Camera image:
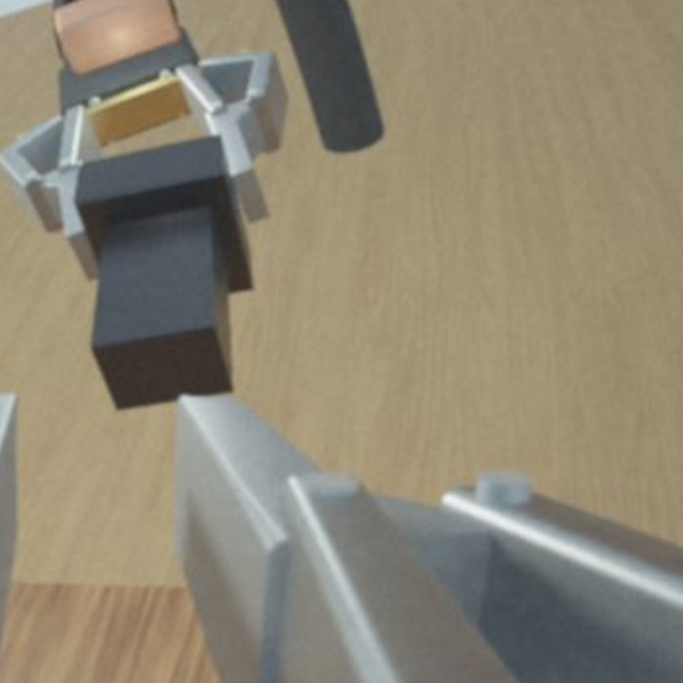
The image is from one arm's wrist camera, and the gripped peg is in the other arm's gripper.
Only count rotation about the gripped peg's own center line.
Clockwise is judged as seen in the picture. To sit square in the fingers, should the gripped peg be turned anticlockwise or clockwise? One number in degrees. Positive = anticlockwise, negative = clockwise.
4
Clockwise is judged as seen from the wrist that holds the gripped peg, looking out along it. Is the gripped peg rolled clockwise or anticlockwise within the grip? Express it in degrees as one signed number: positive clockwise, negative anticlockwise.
-4
